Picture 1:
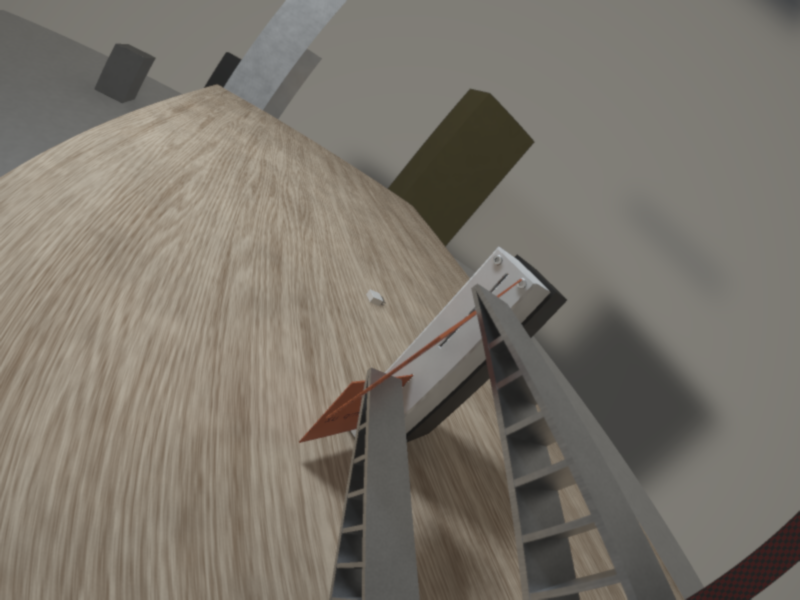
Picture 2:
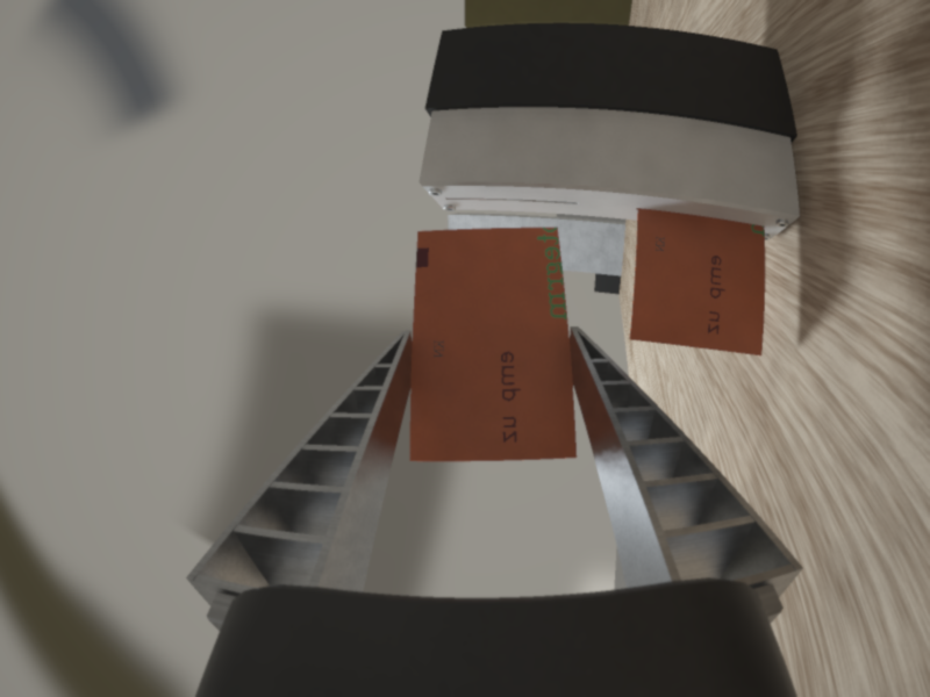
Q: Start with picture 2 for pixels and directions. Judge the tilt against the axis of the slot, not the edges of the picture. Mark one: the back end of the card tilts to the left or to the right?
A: right
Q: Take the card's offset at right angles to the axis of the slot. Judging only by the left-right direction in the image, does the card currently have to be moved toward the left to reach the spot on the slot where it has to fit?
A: No
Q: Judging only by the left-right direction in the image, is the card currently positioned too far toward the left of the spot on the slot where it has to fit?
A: Yes
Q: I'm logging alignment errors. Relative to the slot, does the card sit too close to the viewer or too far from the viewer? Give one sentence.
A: It sits too close to the viewer.
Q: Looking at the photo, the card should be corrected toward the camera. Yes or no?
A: No
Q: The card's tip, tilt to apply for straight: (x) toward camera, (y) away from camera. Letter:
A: x
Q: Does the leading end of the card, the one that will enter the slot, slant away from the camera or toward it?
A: away
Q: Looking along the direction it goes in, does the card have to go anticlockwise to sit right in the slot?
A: Yes
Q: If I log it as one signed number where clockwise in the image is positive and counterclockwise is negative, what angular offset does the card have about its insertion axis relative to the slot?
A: 11.5°
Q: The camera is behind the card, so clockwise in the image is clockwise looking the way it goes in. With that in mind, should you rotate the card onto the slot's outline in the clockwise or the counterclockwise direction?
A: Rotate it in the counterclockwise direction.
